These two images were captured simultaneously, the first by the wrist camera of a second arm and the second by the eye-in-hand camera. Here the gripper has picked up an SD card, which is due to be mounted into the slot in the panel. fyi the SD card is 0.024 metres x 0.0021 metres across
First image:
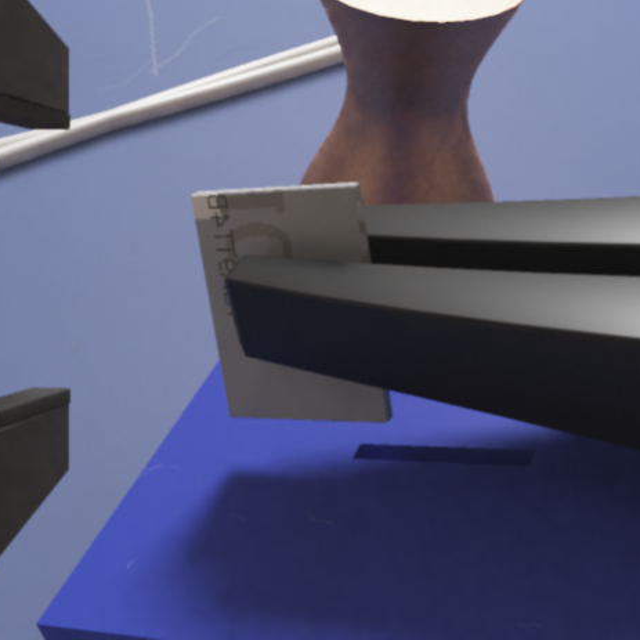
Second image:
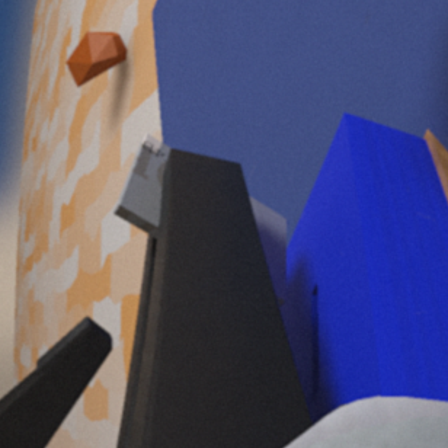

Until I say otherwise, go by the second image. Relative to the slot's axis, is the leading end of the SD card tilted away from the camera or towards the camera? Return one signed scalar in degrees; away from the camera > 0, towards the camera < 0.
12
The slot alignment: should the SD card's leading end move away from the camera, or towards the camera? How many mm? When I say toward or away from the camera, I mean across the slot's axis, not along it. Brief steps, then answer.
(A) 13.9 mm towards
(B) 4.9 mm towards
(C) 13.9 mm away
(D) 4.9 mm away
The second image: leading end at (283, 261), slot at (315, 337)
The first image: leading end at (309, 417), slot at (441, 454)
Let g be the gap along the axis, d the offset away from the second image's camera, and s the offset downward in the second image
s ≈ -11.1 mm
In the second image it looks 9.0 mm out along the axis: 0.97 g + 0.26 d + 0.01 s = 9.0
In the first image it looks -15.7 mm across the axis (right is positive): -0.98 d + 0.19 s = -15.7
Solving: g = 5.7 mm, d = 13.9 mm
Final answer: A
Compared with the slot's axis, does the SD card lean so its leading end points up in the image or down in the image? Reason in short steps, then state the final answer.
Leading end at (283, 261)
30 mm back along its center line: (140, 175)
If it were straight, that would be at (122, 214)
The difference has a component of 40.1 px up in the image
At about 5.75 px/mm, that's 40.1 / 5.75 = 7.0 mm
Its rear end leans asin(7.0 / 30) = 13° that way, so its leading end points down in the image
Final answer: down
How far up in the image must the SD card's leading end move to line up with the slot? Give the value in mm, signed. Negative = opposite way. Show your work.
Leading end at (283, 261), slot at (315, 337)
Gap along the axis ≈ 5.8 mm
Pushed straight in, it lands at (313, 269)
Its miss has a component of 65.0 px up in the image
Scale that way ≈ 5.84 px/mm
Offset = 65.0 / 5.84 = 11.1 mm
Final answer: -11.1
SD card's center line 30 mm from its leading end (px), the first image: (275, 203)
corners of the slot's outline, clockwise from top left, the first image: (360, 443), (535, 449), (529, 466), (352, 458)
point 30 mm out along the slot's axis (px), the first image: (384, 265)
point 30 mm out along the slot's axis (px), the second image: (134, 287)
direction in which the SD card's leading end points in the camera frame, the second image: [0.84, 0.50, 0.22]
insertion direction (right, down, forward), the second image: [0.96, 0.28, 0.04]
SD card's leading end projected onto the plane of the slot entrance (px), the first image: (321, 450)
